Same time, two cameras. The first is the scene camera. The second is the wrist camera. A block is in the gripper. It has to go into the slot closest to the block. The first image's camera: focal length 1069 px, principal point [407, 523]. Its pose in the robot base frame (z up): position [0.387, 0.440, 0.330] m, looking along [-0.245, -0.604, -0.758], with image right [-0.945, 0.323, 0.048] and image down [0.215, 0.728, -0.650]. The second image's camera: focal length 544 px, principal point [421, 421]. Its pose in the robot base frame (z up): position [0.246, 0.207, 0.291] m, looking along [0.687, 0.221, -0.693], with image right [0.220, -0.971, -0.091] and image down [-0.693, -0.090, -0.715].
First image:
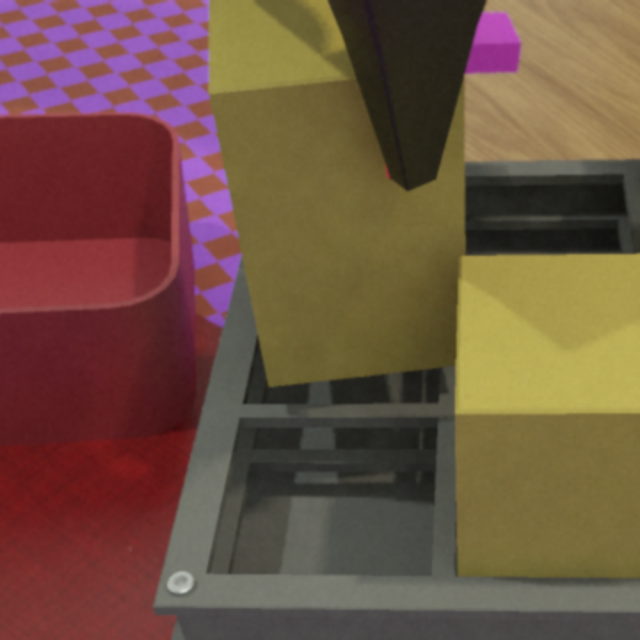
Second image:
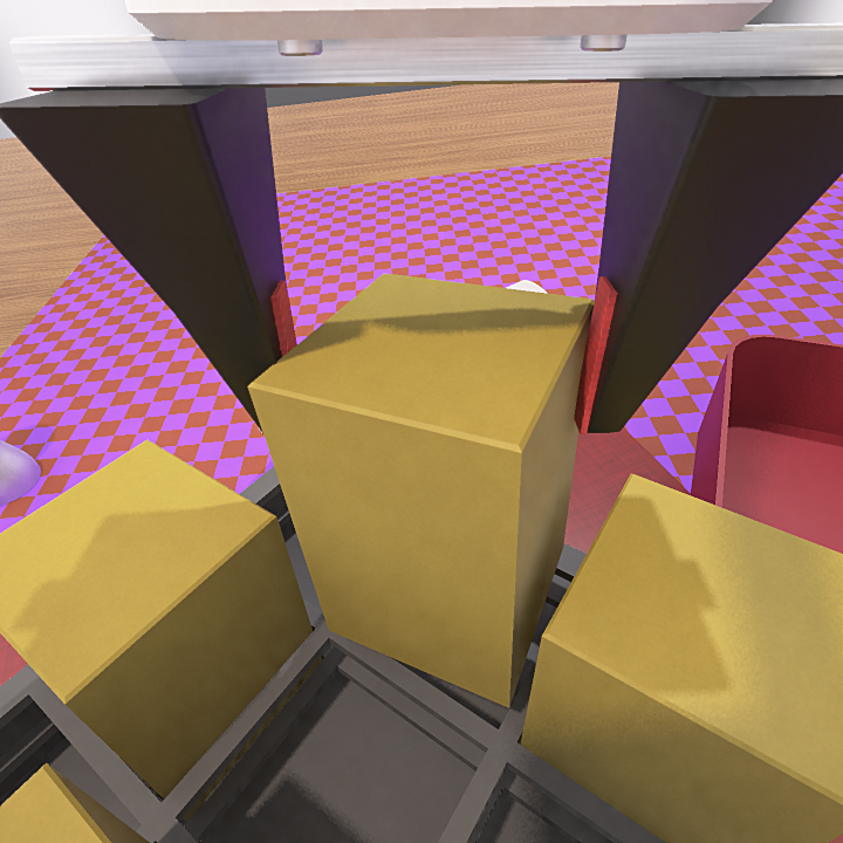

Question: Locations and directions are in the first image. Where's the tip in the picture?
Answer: [359, 312]
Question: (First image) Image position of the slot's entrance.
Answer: [348, 340]
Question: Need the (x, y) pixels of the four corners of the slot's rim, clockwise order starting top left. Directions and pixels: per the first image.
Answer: [268, 284], [443, 282], [438, 403], [242, 404]
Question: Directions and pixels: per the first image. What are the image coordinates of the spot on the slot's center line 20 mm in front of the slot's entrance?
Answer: [341, 278]
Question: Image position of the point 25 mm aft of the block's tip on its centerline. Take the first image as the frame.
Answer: [350, 233]
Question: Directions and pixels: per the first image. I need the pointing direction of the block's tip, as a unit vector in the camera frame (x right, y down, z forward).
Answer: [0.05, 0.62, 0.78]
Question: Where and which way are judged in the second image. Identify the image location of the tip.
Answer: [452, 588]
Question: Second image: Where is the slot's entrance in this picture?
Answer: [463, 600]
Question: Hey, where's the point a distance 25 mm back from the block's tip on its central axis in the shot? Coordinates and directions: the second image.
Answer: [447, 527]
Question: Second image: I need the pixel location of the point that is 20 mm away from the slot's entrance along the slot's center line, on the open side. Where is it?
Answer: [463, 558]
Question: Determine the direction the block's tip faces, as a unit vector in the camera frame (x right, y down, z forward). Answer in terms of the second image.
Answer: [0.08, 0.78, 0.62]
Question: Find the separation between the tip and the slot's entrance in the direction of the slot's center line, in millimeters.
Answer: 10
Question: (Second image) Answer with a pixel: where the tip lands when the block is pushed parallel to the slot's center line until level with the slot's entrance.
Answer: [452, 608]
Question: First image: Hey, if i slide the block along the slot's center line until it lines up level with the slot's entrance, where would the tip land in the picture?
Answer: [362, 343]
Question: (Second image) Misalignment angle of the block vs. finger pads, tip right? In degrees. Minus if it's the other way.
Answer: 3.7
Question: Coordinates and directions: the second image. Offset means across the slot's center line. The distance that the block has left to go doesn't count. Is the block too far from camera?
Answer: No
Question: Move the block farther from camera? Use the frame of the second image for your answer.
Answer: Yes
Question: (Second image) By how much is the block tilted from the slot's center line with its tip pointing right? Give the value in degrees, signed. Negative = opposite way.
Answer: 2.3
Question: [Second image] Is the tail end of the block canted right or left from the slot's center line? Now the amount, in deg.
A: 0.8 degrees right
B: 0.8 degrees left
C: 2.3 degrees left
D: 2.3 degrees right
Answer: C
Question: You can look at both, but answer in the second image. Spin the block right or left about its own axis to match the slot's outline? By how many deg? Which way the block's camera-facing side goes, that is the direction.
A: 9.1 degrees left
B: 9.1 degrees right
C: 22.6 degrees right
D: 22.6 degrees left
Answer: A
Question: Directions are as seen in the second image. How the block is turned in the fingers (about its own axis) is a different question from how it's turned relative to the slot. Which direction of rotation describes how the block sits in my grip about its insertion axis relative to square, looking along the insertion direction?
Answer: Clockwise
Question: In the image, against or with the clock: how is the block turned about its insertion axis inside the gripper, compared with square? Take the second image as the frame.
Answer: with the clock
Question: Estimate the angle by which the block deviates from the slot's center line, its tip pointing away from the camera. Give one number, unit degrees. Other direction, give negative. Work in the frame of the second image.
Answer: -1.3
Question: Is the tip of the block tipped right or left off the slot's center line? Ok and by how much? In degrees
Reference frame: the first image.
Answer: 0.3 degrees right
